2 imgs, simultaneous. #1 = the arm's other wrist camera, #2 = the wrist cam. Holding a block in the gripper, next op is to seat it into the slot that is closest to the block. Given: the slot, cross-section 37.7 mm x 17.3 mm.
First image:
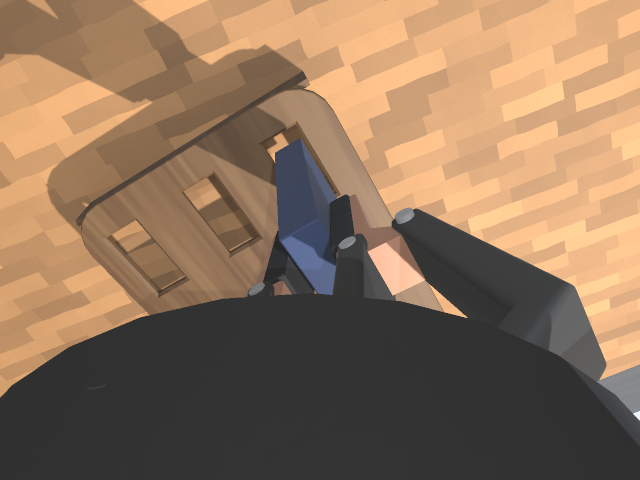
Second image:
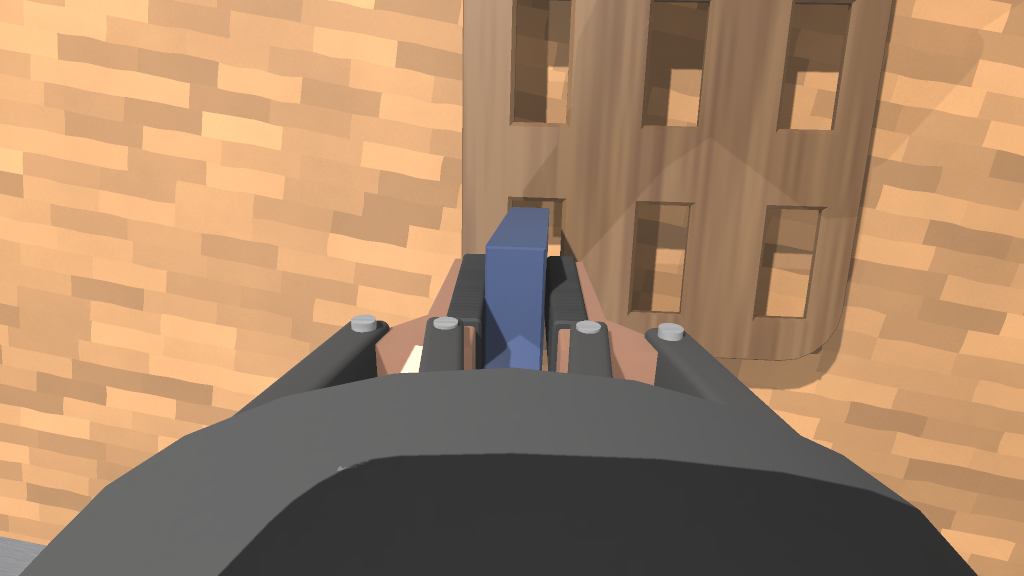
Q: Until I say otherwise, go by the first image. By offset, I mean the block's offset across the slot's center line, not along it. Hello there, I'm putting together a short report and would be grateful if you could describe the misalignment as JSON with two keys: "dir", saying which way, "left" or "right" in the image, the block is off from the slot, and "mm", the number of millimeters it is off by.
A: {"dir": "right", "mm": 2}
